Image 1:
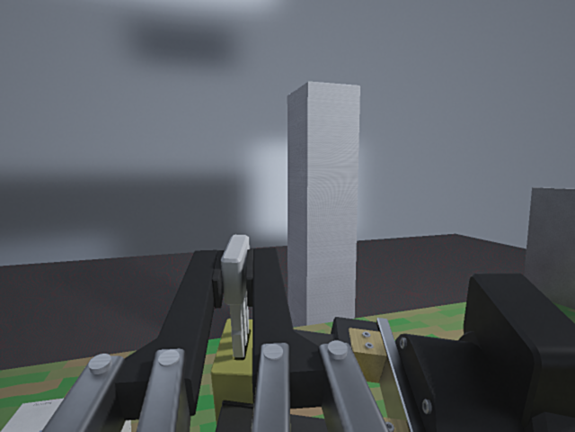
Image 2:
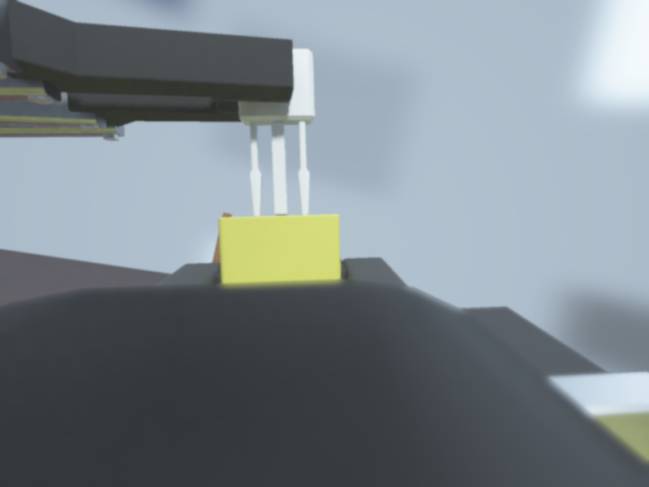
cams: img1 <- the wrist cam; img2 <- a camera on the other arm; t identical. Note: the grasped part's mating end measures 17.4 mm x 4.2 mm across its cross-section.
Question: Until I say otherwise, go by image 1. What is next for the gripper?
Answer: It's lined up and straight, so push it straight in.

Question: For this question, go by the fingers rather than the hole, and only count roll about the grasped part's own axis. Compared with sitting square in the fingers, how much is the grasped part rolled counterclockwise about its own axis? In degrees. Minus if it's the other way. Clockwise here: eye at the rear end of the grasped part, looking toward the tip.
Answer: -7
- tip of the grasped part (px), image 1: (241, 343)
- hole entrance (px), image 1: (241, 343)
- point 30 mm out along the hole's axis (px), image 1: (238, 283)
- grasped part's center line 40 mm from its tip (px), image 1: (236, 260)
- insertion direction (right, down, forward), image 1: [0.00, 0.92, 0.38]
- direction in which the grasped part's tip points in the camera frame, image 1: [0.00, 0.92, 0.39]
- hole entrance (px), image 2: (281, 216)
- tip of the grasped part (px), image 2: (281, 215)
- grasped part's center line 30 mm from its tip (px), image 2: (277, 111)
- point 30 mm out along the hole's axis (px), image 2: (277, 112)
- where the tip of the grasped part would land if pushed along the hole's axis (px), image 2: (281, 216)
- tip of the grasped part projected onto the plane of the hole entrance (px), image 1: (241, 343)

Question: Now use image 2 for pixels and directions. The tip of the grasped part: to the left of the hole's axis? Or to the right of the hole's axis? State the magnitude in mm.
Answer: 0.0 mm
